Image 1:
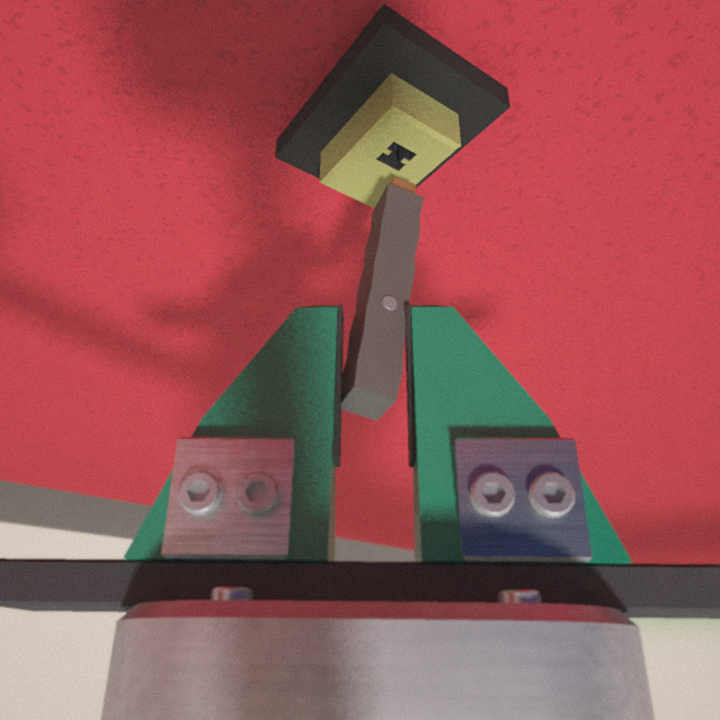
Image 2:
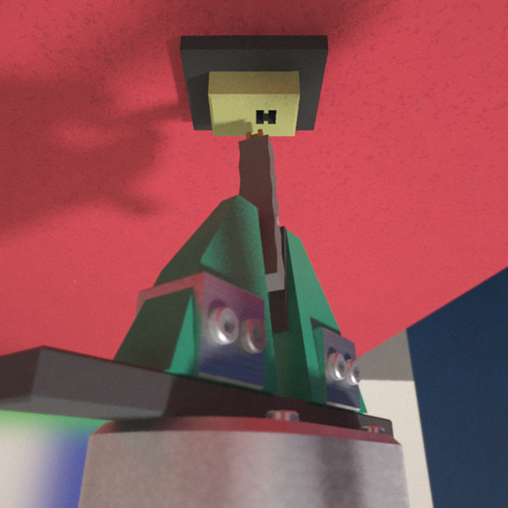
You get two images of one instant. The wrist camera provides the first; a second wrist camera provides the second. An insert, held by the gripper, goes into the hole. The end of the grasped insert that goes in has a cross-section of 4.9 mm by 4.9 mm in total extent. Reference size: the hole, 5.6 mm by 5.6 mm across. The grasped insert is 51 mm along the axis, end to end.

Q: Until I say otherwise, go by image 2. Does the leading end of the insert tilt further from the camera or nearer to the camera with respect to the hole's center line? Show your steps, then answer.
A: Leading end at x=256, y=136
30 mm back along its center line: x=259, y=213
If it were straight, that would be at x=256, y=226
The difference has a component of 10.9 px nearer to the camera
At about 1.92 px/mm, that's 10.9 / 1.92 = 5.7 mm
Its back end leans asin(5.7 / 30) = 11° that way, so its leading end points further from the camera
Answer: further
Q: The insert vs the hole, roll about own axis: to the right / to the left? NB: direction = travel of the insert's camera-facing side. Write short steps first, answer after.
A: Across its leading end, its midline runs from x=248, y=138 to x=264, y=134
Matched to the hole, that would run from x=247, y=136 to x=264, y=136
So it's rolled about 15° to the left
Answer: left
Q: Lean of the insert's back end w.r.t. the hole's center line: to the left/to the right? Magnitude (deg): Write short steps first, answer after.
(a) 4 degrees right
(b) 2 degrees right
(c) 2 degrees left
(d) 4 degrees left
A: Leading end at x=256, y=136
30 mm back along its center line: x=259, y=213
If it were straight, that would be at x=256, y=226
The difference has a component of 3.8 px to the right
At about 3.86 px/mm, that's 3.8 / 3.86 = 1.0 mm
Its back end leans asin(1.0 / 30) = 2° that way, so its leading end points to the left
Answer: b
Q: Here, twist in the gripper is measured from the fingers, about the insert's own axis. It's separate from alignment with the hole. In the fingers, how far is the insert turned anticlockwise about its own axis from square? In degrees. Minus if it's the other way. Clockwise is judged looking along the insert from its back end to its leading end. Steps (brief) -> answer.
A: Across its leading end, its midline runs from x=248, y=138 to x=264, y=134
Square in the fingers, that would run from x=249, y=140 to x=262, y=132
So it's rolled about 22° clockwise
Answer: -22
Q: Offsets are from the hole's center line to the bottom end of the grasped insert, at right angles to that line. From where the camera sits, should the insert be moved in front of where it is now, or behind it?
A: in front
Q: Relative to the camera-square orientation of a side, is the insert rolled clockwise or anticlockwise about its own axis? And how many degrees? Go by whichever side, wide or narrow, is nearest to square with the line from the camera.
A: 13 degrees anticlockwise
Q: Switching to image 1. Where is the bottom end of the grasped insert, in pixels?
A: x=400, y=188
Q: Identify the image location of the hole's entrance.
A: x=396, y=156
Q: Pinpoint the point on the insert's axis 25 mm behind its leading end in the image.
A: x=385, y=280
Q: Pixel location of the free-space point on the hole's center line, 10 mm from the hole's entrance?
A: x=397, y=195
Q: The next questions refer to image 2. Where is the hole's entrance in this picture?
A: x=265, y=117
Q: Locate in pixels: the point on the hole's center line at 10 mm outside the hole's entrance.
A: x=266, y=144
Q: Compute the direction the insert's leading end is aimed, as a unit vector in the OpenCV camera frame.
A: [-0.03, -0.80, 0.59]
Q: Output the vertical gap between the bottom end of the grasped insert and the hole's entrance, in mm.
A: 4.4
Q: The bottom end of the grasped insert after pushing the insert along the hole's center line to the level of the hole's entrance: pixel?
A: x=256, y=124
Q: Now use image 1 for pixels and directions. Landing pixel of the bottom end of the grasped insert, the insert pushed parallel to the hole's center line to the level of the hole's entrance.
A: x=399, y=171
